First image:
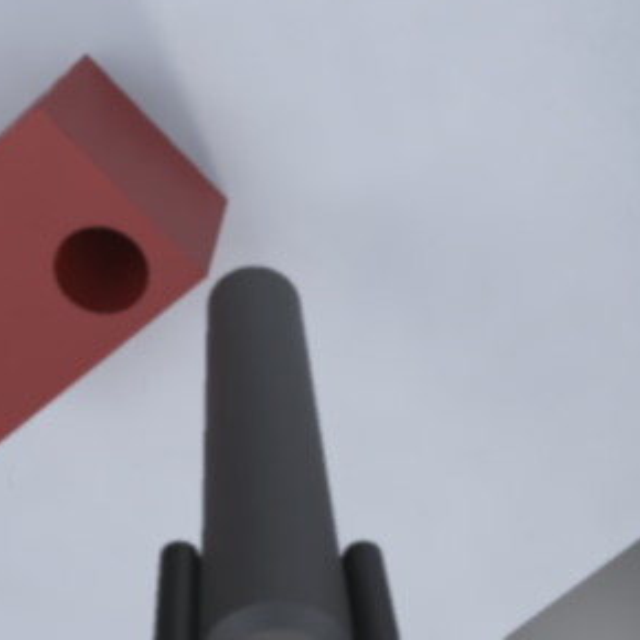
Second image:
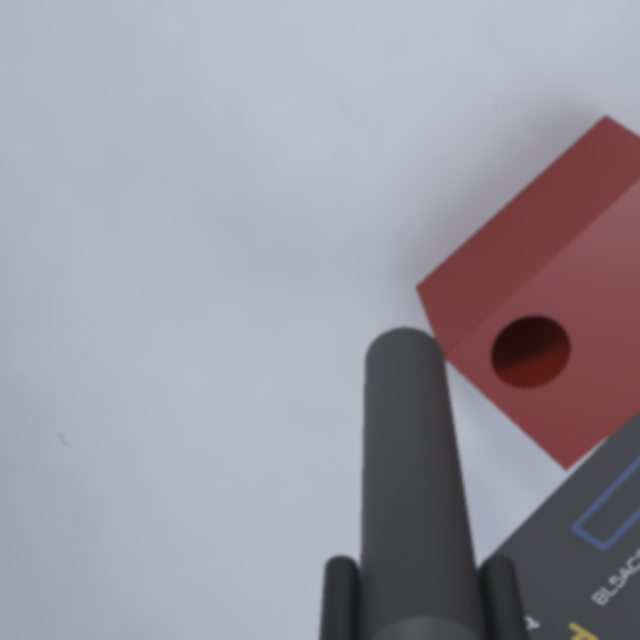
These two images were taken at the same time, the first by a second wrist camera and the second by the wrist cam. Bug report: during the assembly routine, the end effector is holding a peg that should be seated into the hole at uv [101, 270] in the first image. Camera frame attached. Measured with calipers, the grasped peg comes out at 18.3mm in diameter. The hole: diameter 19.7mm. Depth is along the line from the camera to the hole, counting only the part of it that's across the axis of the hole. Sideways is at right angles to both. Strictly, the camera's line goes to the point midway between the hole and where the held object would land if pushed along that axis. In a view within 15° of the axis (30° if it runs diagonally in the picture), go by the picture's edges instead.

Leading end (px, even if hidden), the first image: [253, 303]
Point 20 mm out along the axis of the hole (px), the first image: [76, 321]
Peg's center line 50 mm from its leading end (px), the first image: [264, 469]
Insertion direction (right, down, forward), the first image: [0.11, -0.31, 0.95]
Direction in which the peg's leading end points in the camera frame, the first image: [0.00, -0.31, 0.95]
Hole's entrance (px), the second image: [530, 352]
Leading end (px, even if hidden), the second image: [404, 358]
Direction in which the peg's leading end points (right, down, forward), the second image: [0.00, -0.31, 0.95]
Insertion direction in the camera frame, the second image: [-0.11, -0.31, 0.94]
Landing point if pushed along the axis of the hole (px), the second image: [401, 349]
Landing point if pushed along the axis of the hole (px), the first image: [255, 292]
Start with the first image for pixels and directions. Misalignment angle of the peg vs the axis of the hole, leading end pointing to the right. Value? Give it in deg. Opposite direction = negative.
-6
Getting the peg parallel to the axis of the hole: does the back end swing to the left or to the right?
Left
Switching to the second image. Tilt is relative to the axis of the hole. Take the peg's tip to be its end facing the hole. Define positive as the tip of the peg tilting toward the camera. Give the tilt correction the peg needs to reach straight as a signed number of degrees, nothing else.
3
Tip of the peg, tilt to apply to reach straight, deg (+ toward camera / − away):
3°
